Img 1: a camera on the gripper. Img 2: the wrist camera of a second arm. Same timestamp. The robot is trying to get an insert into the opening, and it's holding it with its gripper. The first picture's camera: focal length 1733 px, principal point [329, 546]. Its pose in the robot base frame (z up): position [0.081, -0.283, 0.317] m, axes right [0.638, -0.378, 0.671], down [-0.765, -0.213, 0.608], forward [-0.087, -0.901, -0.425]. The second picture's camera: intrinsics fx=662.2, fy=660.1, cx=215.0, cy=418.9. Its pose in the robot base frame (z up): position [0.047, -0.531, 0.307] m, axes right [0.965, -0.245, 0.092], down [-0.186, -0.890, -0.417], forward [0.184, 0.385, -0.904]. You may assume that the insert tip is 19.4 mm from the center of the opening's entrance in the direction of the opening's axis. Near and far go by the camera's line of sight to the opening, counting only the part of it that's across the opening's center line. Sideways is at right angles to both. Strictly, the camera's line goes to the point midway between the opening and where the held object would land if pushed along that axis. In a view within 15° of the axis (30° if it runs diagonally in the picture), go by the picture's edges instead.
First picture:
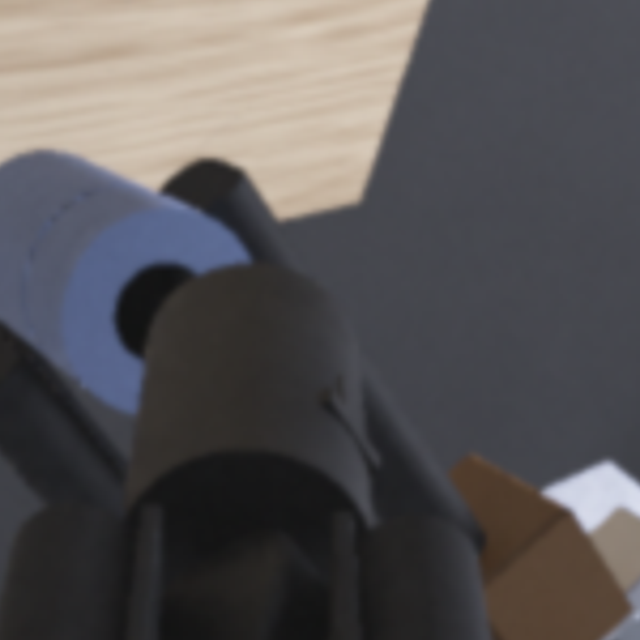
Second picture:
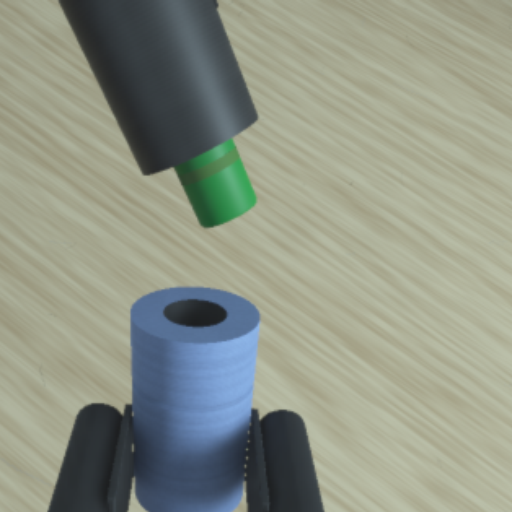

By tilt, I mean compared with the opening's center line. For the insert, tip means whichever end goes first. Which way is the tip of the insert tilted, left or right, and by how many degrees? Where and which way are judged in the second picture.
Right, 27 degrees

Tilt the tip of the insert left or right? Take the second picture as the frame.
Left

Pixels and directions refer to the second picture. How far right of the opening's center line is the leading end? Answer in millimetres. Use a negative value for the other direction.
5.6

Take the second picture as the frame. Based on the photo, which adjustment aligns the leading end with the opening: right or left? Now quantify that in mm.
5.6 mm left

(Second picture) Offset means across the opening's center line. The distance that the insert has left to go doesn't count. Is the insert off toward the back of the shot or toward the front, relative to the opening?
Toward the back

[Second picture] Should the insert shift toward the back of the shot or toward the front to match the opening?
Toward the front

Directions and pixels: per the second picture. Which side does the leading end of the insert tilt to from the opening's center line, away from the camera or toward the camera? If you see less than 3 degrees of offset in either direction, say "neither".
Toward

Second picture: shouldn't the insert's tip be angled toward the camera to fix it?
no
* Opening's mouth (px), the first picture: [163, 313]
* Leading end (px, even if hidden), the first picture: [254, 306]
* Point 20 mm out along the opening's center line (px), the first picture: [229, 354]
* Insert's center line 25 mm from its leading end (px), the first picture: [250, 415]
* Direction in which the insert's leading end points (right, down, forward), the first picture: [-0.02, -0.55, 0.83]
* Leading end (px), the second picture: [229, 213]
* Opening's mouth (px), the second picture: [195, 312]
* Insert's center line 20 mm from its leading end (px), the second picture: [182, 106]
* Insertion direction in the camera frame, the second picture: [-0.05, 0.82, 0.57]
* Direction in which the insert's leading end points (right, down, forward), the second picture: [0.41, 0.79, 0.46]
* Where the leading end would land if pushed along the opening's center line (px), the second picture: [223, 309]
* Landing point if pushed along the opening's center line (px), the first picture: [188, 270]
